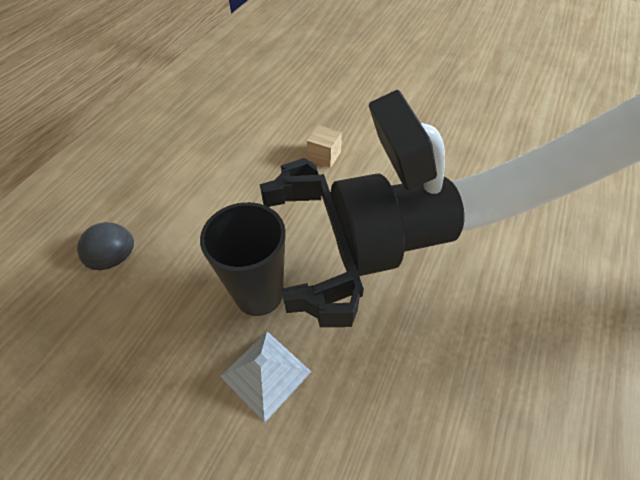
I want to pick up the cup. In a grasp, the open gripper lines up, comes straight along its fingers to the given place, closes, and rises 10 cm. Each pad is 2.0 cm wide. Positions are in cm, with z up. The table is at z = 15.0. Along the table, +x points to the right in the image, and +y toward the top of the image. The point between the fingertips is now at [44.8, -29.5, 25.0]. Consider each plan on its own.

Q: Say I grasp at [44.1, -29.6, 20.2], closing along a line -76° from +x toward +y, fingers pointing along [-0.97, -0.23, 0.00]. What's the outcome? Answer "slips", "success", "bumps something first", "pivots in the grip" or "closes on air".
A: slips

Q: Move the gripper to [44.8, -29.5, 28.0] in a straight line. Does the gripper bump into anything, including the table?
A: No.

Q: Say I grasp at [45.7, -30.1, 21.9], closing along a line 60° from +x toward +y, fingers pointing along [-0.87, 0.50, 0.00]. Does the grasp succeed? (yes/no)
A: no
